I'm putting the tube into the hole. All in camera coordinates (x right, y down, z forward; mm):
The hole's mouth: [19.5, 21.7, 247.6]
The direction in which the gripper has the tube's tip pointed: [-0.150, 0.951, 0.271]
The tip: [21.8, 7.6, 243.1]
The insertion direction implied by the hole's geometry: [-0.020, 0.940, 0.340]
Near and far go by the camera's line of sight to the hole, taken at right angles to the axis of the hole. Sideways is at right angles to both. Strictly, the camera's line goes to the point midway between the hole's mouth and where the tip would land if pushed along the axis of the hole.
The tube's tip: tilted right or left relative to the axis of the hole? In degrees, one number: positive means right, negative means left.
-7

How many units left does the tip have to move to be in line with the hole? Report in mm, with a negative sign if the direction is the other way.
1.9

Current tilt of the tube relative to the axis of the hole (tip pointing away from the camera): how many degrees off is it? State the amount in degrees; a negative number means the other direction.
-5

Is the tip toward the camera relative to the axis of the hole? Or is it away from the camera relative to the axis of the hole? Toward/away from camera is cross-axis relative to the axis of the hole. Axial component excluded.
Away
